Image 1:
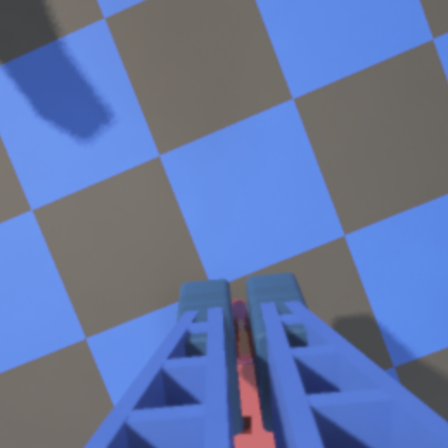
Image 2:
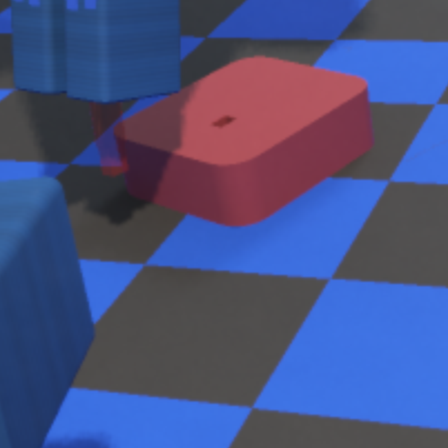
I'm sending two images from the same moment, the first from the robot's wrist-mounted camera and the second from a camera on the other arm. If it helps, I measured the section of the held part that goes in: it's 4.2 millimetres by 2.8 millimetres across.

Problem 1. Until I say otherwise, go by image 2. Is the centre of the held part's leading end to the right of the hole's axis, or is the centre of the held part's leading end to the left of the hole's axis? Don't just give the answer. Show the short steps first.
Tip at (115,172), hole at (223,121)
Gap along the axis ≈ 2.6 mm
Pushed straight in, it lands at (118,184)
Its miss has a component of 115.5 px left
Scale that way ≈ 4.96 px/mm
Offset = 115.5 / 4.96 = 23.3 mm
Answer: Left

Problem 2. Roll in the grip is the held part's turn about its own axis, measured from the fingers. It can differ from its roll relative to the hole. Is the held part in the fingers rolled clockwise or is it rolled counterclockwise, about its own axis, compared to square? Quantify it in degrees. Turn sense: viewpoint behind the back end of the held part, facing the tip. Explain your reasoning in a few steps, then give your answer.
Across its tip, its midline runs from (107,176) to (123,169)
Square in the fingers, that would run from (107,176) to (123,169)
So it's rolled about 0°
Answer: 0°

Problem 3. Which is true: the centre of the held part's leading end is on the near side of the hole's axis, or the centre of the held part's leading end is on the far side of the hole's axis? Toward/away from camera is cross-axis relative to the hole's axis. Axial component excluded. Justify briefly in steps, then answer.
Image 2: tip at (115,172), hole at (223,121)
Image 1: tip at (238,307), hole at (245,425)
Let g be the gap along the axis, d the offset away from image 2's camera, and s the offset to the right in image 2
s ≈ -23.3 mm
In image 2 it looks -6.4 mm out along the axis: 0.91 g + 0.41 d + 0.02 s = -6.4
In image 1 it looks -1.8 mm across the axis (right is positive): 0.79 d - 0.61 s = -1.8
Solving: g = 2.6 mm, d = -20.3 mm
Answer: Near side

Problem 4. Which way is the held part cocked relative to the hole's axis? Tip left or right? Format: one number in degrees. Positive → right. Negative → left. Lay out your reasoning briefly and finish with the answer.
Tip at (115,172)
10 mm back along its center line: (108,123)
If it were straight, that would be at (104,126)
The difference has a component of 3.8 px right
At about 5.35 px/mm, that's 3.8 / 5.35 = 0.7 mm
Its back end leans asin(0.7 / 10) = 4° that way, so its tip points left
Answer: -4

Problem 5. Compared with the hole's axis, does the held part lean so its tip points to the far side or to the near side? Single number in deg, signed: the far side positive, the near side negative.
-7

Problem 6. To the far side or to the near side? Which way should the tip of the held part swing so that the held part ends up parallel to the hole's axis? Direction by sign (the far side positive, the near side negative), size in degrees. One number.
7

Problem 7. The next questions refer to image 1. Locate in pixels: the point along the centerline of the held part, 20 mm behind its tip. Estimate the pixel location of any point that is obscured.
(241,328)

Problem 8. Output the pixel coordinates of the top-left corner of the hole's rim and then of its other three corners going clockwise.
(238,416), (251,416), (252,434), (239,434)

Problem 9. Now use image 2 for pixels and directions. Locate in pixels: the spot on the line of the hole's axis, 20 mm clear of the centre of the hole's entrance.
(207,33)

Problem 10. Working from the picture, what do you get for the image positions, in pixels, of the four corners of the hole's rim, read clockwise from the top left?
(209,124), (225,115), (236,118), (221,127)

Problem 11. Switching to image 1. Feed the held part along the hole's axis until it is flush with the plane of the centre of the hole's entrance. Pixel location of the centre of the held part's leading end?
(238,306)
